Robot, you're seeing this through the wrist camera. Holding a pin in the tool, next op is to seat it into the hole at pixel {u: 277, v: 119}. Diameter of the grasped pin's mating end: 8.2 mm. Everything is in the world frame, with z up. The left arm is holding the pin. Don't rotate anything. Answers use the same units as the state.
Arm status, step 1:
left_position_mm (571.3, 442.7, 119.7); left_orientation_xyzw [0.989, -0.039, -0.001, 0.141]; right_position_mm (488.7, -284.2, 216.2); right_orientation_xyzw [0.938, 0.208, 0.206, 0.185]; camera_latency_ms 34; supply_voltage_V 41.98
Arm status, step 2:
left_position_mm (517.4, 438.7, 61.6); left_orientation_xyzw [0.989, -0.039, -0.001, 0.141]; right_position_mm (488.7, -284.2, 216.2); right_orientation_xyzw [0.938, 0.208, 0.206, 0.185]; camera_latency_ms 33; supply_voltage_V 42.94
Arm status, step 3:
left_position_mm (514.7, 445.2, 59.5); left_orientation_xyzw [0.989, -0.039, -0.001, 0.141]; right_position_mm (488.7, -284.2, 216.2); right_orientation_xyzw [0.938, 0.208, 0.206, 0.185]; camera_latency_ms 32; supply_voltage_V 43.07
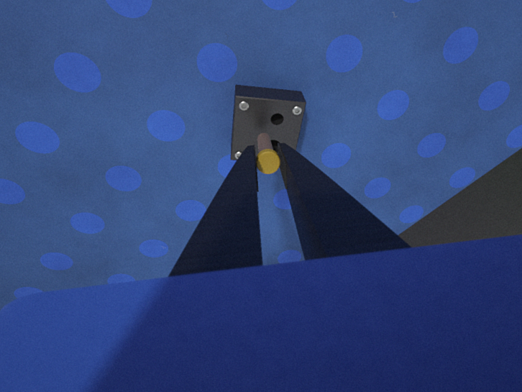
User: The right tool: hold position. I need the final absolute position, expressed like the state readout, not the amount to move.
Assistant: (488.7, -284.2, 216.2)
